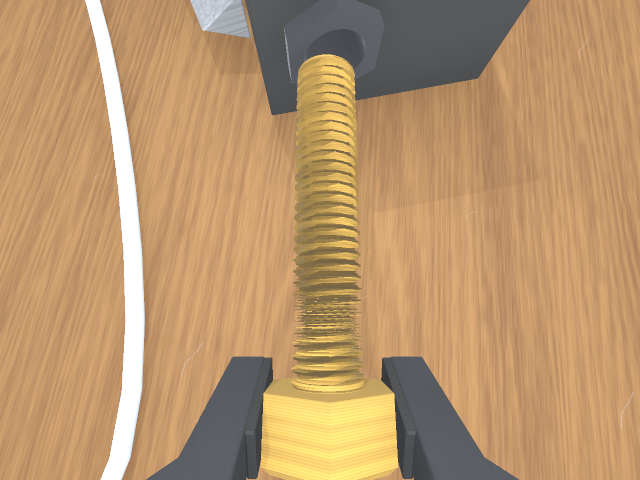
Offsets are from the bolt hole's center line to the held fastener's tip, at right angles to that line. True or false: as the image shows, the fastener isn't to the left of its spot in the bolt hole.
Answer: False
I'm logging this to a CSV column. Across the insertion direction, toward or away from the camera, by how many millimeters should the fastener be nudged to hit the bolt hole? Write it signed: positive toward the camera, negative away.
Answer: 2.8
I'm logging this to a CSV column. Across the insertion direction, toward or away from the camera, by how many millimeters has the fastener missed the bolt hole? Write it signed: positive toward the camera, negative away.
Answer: -2.8
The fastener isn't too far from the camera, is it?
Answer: Yes, it is.
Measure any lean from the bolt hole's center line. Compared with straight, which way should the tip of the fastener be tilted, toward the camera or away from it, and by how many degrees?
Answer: Toward the camera, 3°
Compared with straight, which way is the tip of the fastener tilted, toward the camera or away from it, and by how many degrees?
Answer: Away from the camera, 3°
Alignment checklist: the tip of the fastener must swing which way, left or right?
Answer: left
